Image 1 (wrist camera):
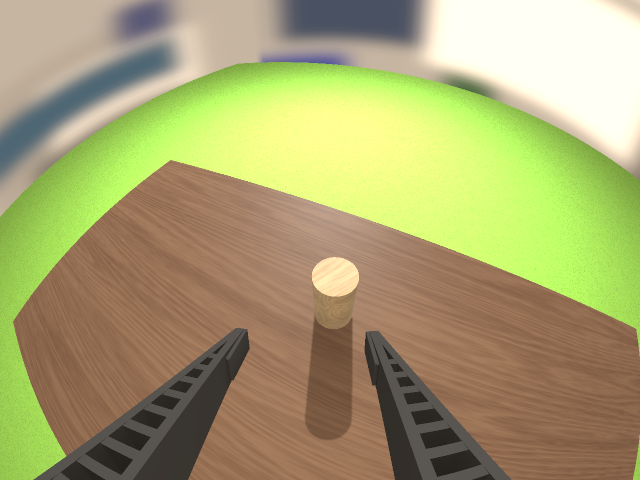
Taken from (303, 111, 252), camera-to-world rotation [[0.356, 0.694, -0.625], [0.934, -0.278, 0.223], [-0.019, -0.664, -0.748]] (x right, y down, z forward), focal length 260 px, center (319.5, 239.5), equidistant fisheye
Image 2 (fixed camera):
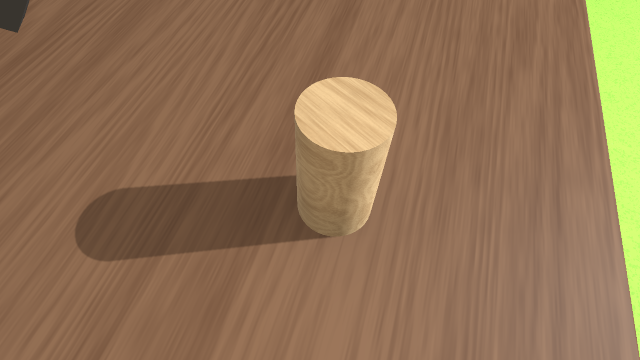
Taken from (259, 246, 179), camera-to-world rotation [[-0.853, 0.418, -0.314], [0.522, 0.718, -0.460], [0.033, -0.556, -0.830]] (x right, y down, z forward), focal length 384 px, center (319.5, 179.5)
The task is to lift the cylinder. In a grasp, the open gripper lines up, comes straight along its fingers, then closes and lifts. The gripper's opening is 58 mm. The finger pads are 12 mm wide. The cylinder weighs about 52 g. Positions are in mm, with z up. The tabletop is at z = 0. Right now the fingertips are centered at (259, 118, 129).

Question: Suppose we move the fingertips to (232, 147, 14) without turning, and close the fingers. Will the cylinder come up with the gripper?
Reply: No.

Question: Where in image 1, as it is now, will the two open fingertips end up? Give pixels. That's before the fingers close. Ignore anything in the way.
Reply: (303, 344) and (364, 344)

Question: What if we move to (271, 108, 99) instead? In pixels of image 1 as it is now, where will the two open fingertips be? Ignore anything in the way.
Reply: (252, 377) and (351, 380)

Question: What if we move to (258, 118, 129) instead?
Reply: (248, 336) and (363, 338)

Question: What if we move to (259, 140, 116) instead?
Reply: (293, 334) and (397, 333)

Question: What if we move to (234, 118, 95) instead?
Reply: (253, 322) and (341, 324)

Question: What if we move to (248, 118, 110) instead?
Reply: (252, 333) and (352, 335)

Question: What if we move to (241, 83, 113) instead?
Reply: (196, 334) and (291, 342)

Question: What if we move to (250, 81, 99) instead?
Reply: (204, 356) and (294, 365)

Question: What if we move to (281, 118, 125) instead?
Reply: (261, 379) and (382, 380)
